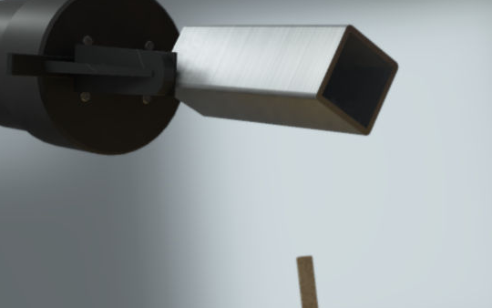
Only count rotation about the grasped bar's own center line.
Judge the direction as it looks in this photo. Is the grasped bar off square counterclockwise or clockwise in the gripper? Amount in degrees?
Clockwise, 26°
